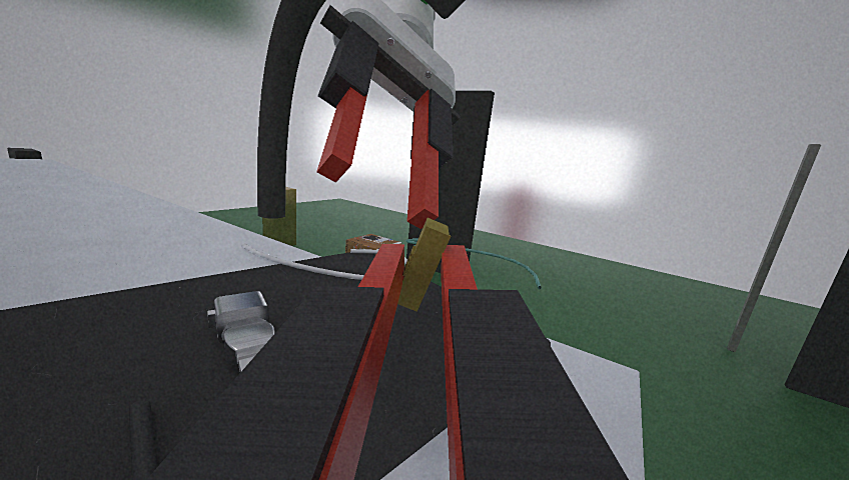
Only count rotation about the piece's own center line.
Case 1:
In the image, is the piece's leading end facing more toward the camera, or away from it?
away
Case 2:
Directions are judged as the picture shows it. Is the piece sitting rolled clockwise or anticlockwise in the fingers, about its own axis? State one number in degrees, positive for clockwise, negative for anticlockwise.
+22
